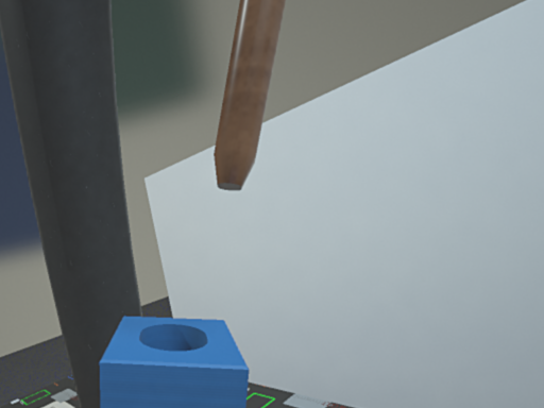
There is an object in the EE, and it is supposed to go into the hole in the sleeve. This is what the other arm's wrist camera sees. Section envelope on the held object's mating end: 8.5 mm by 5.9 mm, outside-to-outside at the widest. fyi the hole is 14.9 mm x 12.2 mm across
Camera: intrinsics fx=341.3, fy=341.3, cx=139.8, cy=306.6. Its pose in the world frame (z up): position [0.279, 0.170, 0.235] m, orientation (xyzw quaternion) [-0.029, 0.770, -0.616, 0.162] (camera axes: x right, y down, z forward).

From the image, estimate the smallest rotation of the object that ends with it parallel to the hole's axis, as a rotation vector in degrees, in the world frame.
[-6, 6, -2]

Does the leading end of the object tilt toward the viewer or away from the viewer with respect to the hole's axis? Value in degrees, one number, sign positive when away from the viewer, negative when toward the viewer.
-6.0

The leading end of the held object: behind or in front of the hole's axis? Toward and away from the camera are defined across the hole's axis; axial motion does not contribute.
In front

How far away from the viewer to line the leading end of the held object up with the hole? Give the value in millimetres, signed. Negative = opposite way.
+5.1

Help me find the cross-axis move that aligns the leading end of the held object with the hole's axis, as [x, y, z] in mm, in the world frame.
[7.9, -4.4, 1.9]

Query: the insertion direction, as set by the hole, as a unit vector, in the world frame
[0.23, 0.00, -0.97]

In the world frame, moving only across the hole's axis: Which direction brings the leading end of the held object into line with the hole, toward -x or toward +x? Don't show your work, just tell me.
+x

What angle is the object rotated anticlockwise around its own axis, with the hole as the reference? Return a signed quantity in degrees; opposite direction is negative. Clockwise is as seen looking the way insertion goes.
-10.3

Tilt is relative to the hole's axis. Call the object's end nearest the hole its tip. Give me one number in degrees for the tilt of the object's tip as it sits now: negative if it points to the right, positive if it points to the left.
+6.8°
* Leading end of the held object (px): (229, 187)
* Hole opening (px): (173, 336)
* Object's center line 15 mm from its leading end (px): (249, 75)
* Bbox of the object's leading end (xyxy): [217, 182, 241, 190]
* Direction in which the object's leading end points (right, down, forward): [-0.14, 0.98, 0.16]
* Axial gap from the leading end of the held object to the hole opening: 25.3 mm
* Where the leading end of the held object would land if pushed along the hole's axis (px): (218, 349)
